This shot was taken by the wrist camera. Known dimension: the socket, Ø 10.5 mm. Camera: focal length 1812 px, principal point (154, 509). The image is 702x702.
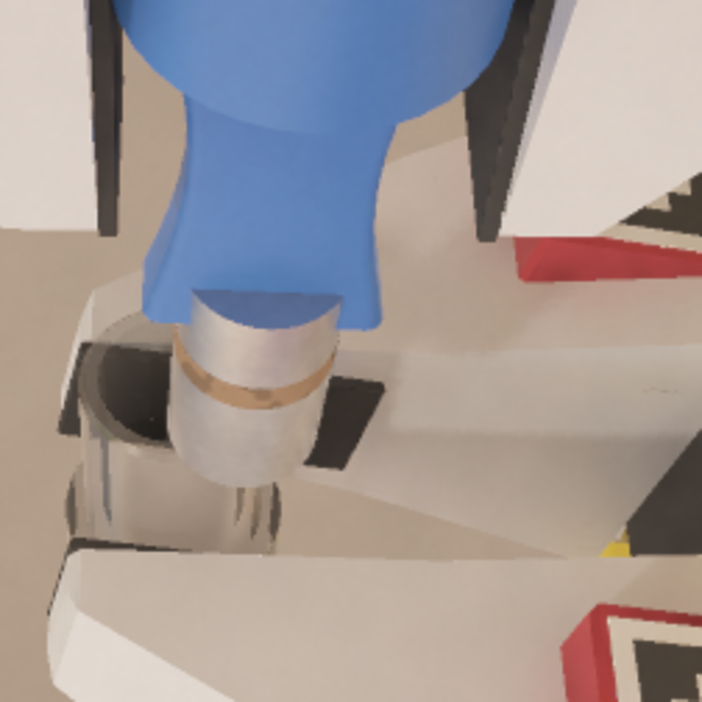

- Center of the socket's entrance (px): (175, 378)
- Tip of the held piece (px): (241, 426)
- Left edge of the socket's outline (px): (98, 375)
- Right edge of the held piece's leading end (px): (312, 430)
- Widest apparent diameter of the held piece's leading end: 143 px
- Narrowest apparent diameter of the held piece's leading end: 120 px
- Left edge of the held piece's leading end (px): (170, 421)
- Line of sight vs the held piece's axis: 32°
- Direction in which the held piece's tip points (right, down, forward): [-0.04, 0.49, 0.87]
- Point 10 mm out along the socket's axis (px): (176, 284)
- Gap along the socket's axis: 3 mm
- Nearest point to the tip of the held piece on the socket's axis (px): (175, 354)
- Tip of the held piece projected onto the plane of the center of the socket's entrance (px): (239, 449)

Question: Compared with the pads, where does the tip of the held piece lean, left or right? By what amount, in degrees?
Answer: Left, 2°

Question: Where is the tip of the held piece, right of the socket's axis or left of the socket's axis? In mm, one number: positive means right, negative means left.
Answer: 5

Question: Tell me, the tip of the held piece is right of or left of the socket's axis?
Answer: Right

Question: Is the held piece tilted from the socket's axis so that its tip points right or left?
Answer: Left

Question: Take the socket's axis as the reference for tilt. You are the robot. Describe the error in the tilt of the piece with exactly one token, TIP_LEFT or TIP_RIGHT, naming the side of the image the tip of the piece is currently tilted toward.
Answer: TIP_LEFT

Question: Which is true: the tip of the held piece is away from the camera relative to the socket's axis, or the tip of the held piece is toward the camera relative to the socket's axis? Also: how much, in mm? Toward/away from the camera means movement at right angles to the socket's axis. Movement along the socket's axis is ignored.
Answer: Toward, 6 mm

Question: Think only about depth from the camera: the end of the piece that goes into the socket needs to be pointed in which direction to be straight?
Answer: Toward the camera

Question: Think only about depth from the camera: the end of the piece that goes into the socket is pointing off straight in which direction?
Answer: Away from the camera
